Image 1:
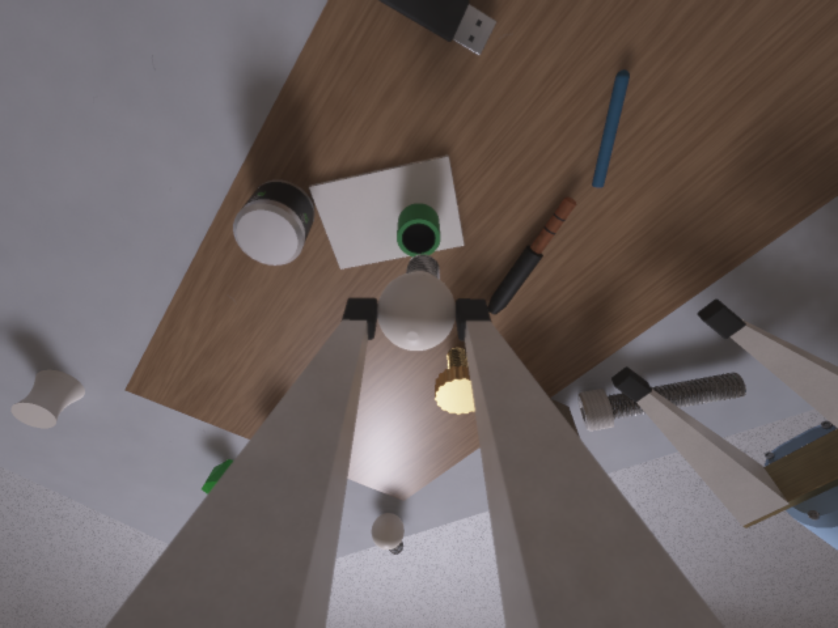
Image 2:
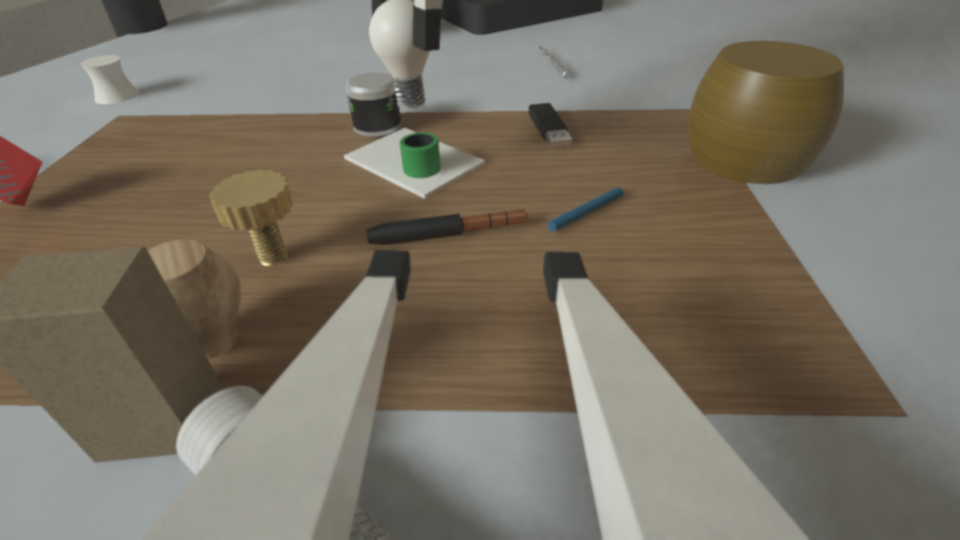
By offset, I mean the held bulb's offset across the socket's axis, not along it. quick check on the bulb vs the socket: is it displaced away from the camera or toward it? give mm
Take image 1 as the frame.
away from the camera, 2.7 mm
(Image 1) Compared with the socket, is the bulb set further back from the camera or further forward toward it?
Further back
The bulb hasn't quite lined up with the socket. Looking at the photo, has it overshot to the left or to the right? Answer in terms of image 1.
It has overshot to the right.
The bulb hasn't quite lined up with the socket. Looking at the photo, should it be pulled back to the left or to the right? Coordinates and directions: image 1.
It should be pulled back to the left.
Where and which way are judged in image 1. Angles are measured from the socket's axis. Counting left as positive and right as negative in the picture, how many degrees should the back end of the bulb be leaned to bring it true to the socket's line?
-5°
